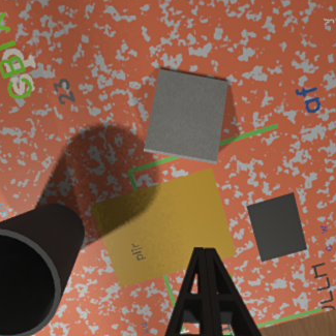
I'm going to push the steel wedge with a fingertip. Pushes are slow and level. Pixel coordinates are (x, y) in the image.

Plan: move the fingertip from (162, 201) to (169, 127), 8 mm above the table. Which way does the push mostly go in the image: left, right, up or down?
up

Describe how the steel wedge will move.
It slides, and turns clockwise by about 20° (seen from above).
